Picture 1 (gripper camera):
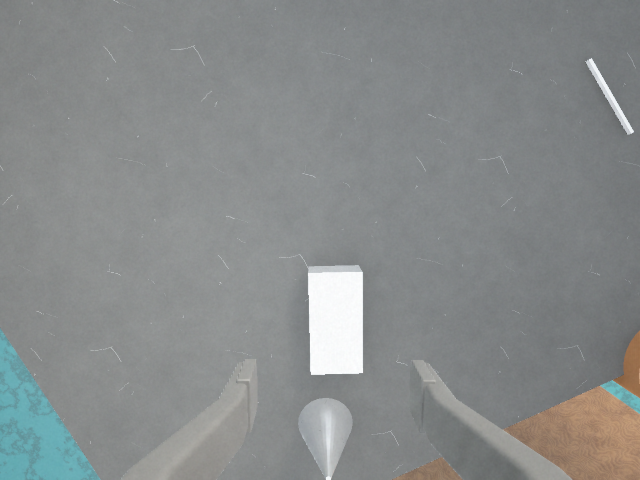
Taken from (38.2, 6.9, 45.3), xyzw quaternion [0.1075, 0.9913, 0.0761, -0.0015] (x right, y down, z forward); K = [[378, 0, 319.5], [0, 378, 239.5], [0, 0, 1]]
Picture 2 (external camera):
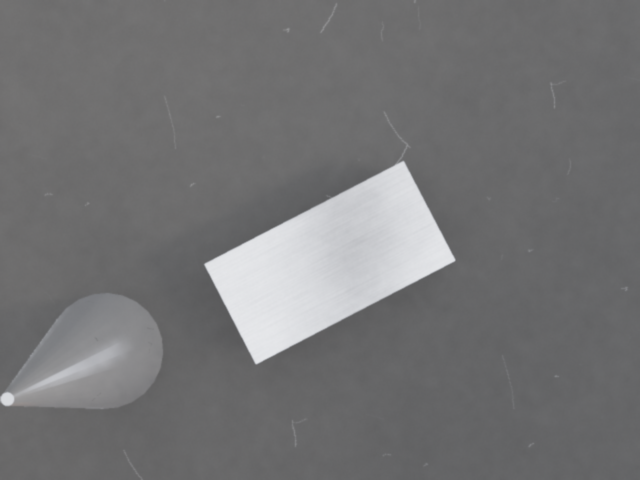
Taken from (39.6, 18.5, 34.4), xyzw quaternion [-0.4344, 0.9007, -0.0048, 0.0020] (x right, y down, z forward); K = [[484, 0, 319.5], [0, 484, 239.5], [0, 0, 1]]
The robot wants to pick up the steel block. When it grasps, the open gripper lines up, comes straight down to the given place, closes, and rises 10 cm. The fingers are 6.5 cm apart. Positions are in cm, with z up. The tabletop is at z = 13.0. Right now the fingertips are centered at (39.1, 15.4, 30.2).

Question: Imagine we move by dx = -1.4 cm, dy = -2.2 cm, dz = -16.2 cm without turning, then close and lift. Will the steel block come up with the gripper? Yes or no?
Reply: No

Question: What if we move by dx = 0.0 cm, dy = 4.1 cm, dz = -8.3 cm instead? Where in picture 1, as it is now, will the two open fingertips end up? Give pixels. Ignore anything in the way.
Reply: (290, 373) and (388, 373)

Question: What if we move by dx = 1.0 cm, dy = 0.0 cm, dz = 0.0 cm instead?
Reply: (233, 388) and (385, 388)

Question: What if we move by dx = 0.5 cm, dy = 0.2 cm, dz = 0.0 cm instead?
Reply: (246, 389) and (398, 389)

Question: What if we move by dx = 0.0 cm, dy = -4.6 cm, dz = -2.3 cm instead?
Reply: (241, 268) and (379, 269)

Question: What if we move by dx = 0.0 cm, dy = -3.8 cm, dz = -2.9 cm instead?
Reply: (247, 281) and (380, 282)

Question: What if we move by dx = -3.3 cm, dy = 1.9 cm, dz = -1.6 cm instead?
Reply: (339, 387) and (475, 388)

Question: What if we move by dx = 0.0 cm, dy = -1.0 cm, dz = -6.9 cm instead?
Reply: (270, 307) and (377, 308)

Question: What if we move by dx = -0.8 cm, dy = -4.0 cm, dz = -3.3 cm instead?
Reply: (263, 272) and (394, 273)
